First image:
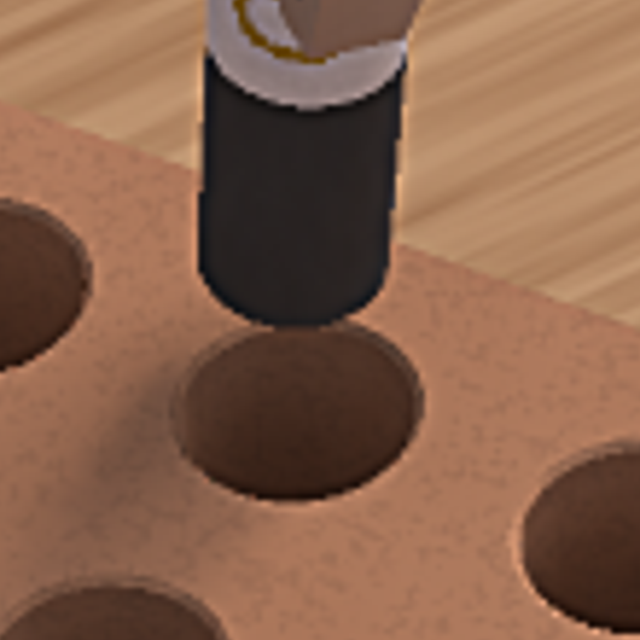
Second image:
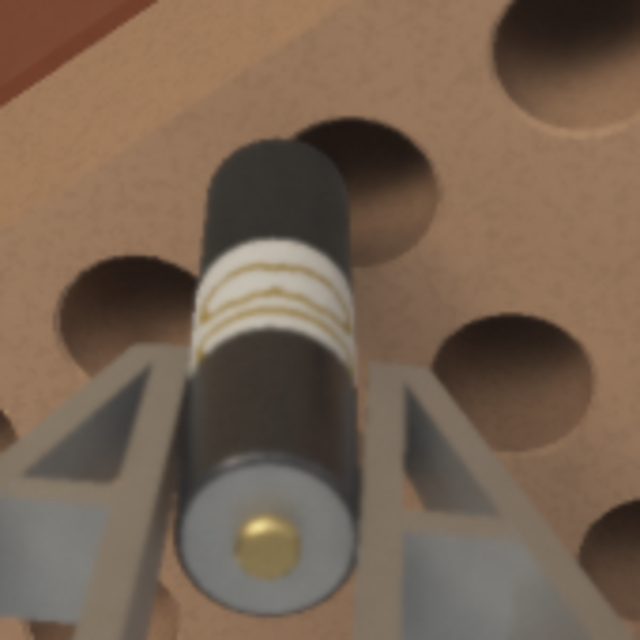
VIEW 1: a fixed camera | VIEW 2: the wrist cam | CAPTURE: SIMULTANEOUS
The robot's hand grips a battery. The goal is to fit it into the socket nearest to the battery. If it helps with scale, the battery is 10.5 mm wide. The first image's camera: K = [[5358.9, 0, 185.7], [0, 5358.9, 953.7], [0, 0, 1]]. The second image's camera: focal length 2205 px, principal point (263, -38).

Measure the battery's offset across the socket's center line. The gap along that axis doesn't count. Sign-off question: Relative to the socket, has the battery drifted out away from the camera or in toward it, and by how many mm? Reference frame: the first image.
Out away from the camera, 5.9 mm
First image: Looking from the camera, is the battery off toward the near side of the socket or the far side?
Far side
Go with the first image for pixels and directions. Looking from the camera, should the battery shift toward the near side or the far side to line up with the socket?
Near side
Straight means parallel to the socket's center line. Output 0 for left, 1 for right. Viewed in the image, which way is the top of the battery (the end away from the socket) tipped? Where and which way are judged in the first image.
1
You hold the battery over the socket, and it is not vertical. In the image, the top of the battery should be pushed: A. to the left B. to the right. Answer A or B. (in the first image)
A
